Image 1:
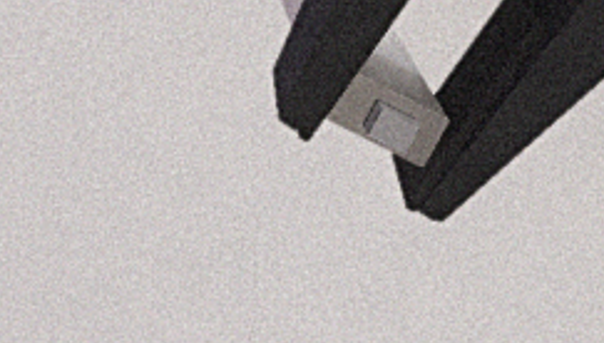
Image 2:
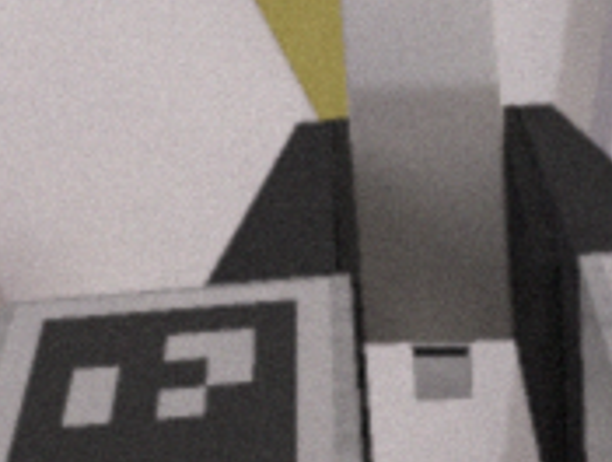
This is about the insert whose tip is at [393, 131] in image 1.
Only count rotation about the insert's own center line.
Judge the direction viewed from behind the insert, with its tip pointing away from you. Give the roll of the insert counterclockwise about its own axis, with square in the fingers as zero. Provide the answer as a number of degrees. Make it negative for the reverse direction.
-7

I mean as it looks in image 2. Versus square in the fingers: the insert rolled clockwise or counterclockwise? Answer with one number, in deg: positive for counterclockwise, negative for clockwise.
-7
